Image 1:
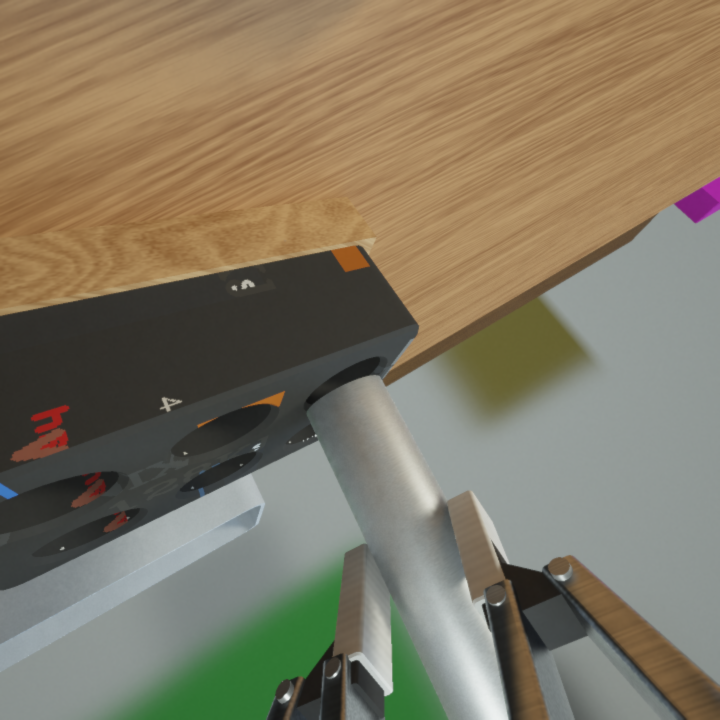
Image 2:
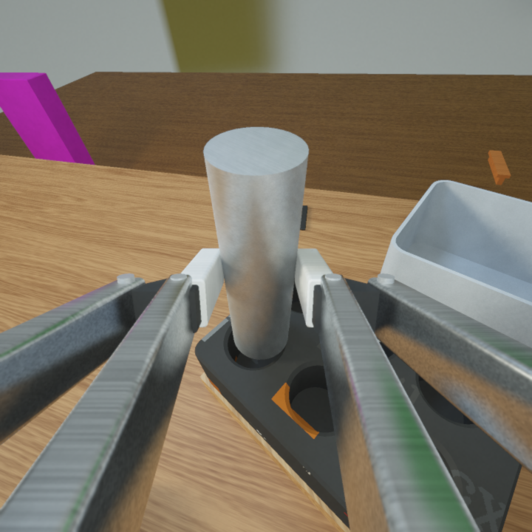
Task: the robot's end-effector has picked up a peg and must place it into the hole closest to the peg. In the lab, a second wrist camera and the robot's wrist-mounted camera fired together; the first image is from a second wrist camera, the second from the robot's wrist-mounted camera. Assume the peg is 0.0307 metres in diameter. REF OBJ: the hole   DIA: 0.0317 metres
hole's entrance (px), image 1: (346, 385)
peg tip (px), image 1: (344, 396)
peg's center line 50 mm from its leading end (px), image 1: (409, 525)
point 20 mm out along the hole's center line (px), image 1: (374, 431)
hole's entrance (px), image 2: (254, 339)
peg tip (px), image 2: (260, 333)
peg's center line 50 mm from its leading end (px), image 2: (259, 275)
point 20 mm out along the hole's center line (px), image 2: (251, 320)
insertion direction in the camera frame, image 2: [0.07, 0.68, 0.73]
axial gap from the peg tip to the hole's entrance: 0.0025 m
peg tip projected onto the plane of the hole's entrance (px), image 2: (261, 335)
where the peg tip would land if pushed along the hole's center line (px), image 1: (340, 391)
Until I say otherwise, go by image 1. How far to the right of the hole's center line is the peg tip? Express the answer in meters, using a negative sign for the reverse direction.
-0.0029
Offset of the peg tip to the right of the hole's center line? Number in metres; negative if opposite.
-0.0029
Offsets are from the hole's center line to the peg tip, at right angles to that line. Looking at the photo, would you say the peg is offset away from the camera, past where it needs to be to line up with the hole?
Yes
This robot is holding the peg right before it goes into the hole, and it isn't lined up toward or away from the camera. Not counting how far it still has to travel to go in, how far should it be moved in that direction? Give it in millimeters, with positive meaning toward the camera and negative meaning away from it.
+3.1 mm
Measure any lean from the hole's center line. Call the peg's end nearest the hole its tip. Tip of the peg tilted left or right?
Right
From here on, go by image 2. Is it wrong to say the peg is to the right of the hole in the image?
No
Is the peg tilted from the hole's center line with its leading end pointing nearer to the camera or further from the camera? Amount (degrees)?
further, 1°
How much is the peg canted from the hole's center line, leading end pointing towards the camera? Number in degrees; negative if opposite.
-1
